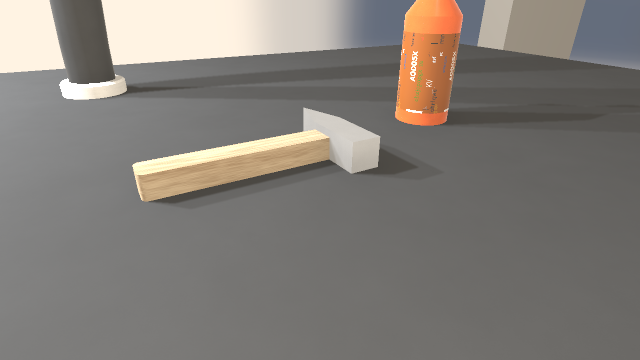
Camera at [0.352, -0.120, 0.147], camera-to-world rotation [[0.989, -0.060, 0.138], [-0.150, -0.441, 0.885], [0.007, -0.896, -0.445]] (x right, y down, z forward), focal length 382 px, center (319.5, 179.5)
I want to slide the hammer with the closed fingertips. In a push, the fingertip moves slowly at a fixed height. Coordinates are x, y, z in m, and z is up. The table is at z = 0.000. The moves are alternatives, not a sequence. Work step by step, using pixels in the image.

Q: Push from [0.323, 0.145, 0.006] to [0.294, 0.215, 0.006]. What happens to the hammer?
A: Center of mass: [329, 140]
Path: [228, 194] to [201, 160]
Looking along the push, its line passes 0.117 m left of the center of mass.
Pushing on the left turns it clockwise.
Answer: It slides, and turns clockwise by about 20° (seen from above).

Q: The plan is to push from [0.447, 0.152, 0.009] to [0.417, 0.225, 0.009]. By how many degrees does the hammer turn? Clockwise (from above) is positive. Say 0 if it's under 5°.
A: Center of mass: [329, 140]
Path: [382, 177] to [331, 146]
Looking along the push, its line passes 0.001 m right of the center of mass.
That leaves almost no lever to turn it.
Answer: 0

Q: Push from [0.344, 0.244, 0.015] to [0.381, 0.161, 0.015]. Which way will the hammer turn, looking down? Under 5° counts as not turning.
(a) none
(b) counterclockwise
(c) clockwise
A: Center of mass: [329, 140]
Path: [255, 138] to [301, 170]
Looking along the push, its line passes 0.059 m right of the center of mass.
Pushing on the right turns it counterclockwise.
Answer: b

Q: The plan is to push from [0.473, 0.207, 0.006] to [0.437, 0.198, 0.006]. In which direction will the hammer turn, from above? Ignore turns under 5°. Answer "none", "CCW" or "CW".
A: Center of mass: [329, 140]
Path: [391, 154] to [357, 159]
Looking along the push, its line passes 0.034 m left of the center of mass.
Pushing on the left turns it clockwise.
Answer: CW

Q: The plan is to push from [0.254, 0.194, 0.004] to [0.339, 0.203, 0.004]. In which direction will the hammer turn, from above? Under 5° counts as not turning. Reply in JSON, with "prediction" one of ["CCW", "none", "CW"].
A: Center of mass: [329, 140]
Path: [150, 174] to [251, 164]
Looking along the push, its line passes 0.016 m right of the center of mass.
Pushing on the right turns it counterclockwise.
Answer: {"prediction": "CCW"}

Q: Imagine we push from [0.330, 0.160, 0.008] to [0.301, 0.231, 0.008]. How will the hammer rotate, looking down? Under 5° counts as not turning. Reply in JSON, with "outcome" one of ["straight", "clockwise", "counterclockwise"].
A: Center of mass: [329, 140]
Path: [238, 182] to [210, 151]
Looking along the push, its line passes 0.105 m left of the center of mass.
Pushing on the left turns it clockwise.
Answer: {"outcome": "clockwise"}
